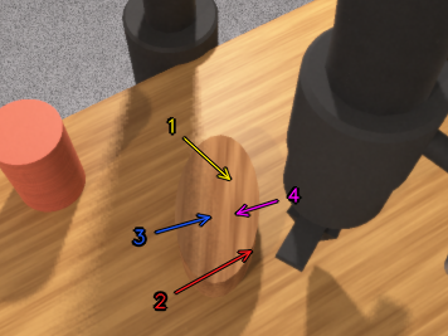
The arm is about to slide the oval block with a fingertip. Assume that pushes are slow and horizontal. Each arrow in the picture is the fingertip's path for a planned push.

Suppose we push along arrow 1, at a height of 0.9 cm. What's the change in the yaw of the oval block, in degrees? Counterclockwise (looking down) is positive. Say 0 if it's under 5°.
-18
